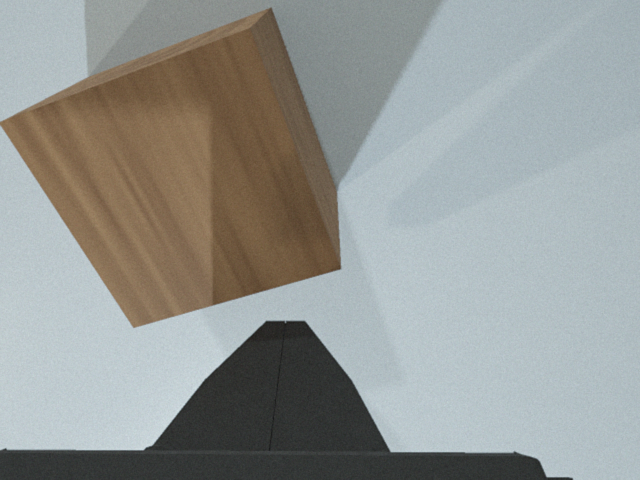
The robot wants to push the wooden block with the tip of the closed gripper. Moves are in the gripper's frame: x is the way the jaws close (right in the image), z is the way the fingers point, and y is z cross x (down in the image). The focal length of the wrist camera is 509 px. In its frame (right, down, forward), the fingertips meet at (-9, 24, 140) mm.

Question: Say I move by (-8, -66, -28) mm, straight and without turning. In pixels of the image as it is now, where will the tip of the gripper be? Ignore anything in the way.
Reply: (214, 119)

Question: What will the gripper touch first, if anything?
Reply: The wooden block

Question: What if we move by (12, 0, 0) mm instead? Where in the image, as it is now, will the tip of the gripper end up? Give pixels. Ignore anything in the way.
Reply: (331, 328)

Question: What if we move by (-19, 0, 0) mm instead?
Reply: (218, 327)
